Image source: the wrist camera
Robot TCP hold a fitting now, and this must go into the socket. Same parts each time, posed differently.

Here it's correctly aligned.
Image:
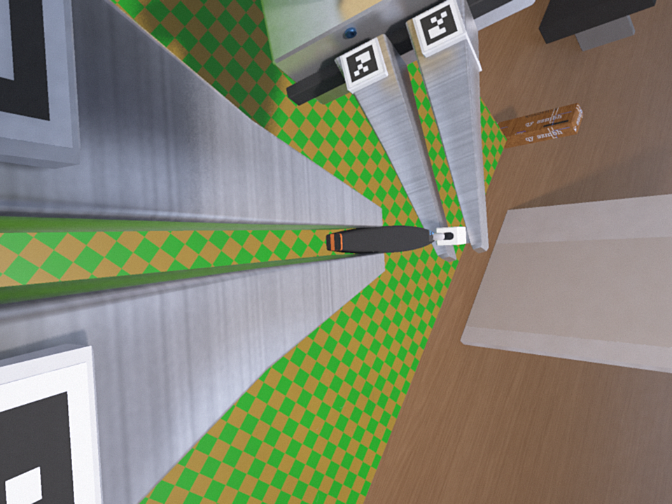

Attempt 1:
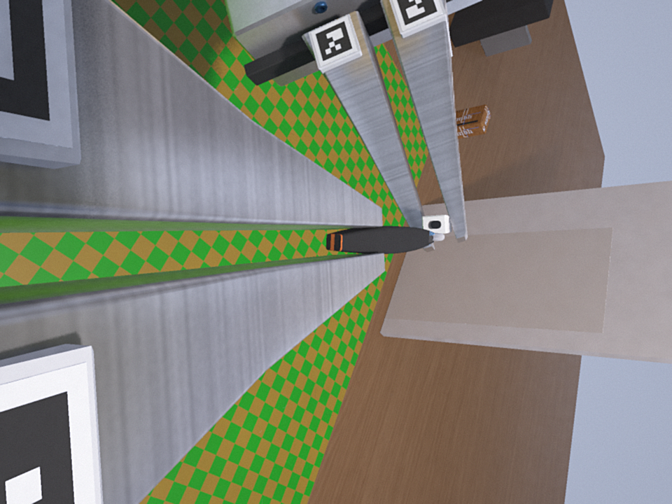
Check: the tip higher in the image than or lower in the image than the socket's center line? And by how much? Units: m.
0.004 m lower

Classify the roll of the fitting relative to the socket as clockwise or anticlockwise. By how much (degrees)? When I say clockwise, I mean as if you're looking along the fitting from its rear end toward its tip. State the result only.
7° clockwise

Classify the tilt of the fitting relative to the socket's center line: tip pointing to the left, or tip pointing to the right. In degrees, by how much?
10° right
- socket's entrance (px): (434, 224)

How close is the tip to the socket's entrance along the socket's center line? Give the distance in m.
Can't tell exactly when looking along the axis: about 0.000 to 0.014 m. A look from the side would settle it.

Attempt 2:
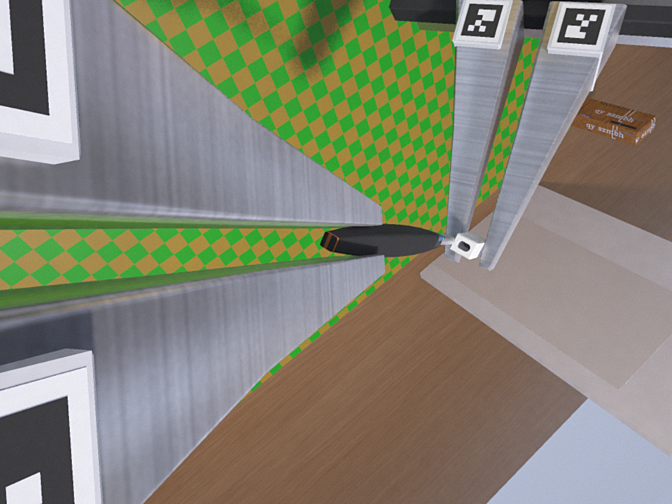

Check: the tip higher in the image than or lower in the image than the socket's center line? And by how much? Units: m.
0.002 m higher

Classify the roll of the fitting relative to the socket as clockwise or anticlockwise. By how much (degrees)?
2° anticlockwise

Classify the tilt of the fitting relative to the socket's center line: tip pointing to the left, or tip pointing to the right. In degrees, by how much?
4° right
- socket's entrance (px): (463, 246)

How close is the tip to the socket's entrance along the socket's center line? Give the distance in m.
Can't tell exactly when looking along the axis: about 0.003 to 0.021 m. A look from the side would settle it.

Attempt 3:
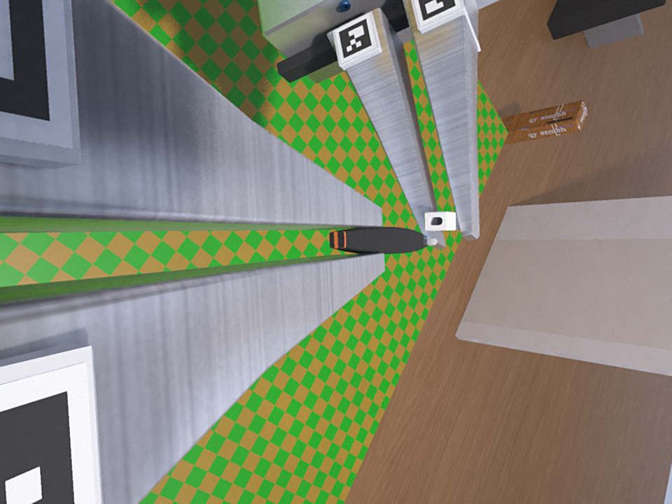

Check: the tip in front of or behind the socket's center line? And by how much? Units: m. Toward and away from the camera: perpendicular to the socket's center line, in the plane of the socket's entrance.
0.001 m behind

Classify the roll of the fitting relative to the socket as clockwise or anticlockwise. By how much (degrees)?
2° anticlockwise

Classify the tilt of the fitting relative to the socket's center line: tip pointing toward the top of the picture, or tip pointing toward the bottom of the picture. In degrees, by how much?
2° down
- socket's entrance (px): (435, 221)
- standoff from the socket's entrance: 0.002 m

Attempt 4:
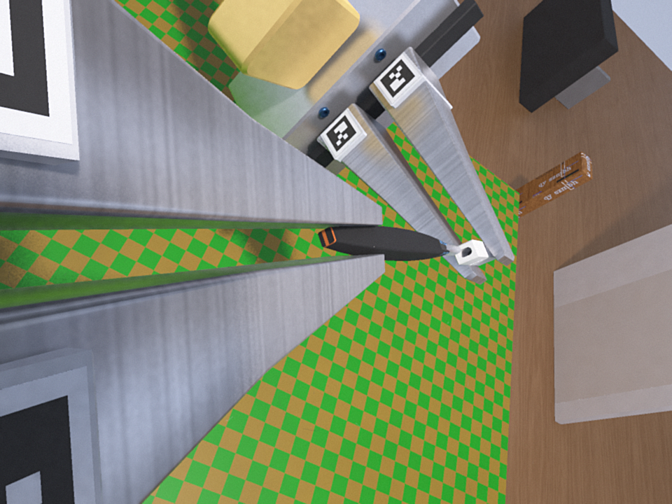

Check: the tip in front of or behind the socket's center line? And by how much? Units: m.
0.000 m

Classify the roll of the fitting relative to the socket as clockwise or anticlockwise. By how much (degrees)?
0°

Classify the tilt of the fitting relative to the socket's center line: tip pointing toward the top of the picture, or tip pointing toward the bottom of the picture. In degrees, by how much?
0°
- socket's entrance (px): (465, 252)
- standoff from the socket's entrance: 0.011 m
